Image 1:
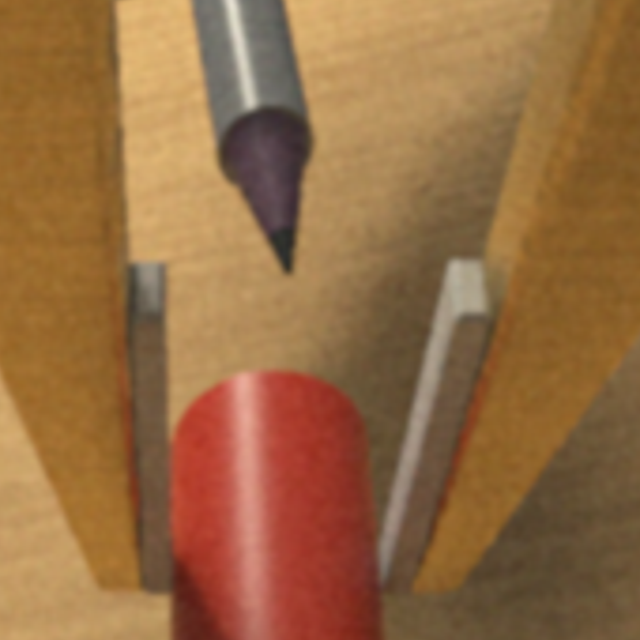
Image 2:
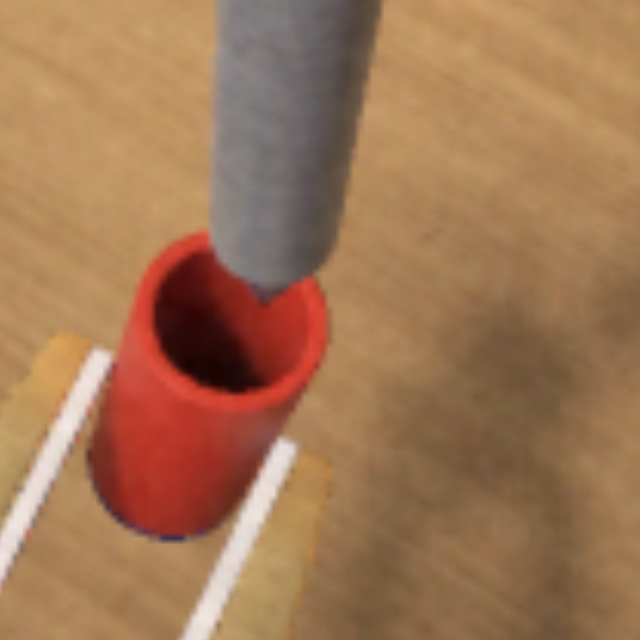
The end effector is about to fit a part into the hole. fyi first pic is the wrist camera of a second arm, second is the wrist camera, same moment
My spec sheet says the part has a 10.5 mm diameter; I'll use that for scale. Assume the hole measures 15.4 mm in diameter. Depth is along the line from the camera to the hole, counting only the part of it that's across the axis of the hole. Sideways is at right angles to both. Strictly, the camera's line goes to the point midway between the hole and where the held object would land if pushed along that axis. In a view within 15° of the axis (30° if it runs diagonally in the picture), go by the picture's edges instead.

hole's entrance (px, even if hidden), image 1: (269, 446)
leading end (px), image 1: (288, 270)
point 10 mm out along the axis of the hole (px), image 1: (266, 375)
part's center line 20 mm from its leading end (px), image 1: (262, 133)
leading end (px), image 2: (264, 300)
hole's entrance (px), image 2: (233, 316)
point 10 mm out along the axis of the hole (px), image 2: (251, 275)
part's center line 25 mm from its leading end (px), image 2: (277, 186)
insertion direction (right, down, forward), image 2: [-0.13, 0.38, 0.92]
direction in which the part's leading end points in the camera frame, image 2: [0.01, 0.35, 0.94]
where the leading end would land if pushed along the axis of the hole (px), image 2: (230, 375)
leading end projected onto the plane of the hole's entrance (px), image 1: (295, 400)
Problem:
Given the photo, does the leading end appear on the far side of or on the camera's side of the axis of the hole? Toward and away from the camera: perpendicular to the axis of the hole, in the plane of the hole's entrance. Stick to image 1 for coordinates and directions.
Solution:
camera's side
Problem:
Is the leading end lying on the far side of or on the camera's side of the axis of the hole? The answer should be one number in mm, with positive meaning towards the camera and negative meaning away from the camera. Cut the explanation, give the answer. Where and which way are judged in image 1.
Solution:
5
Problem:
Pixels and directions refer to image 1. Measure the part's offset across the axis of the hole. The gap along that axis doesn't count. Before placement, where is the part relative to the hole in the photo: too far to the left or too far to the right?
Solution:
It's too far to the right.
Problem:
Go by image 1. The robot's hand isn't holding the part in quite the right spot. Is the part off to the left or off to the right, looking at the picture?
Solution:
It's off to the right.
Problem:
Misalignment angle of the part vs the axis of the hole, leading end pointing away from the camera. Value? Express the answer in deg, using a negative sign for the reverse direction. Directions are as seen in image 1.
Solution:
6.1
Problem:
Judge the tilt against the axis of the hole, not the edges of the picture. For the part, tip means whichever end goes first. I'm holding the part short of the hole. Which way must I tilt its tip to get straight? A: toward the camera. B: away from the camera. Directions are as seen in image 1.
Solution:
A
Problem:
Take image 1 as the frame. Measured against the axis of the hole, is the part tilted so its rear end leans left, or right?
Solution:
left
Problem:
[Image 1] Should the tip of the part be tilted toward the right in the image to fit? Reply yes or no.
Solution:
no
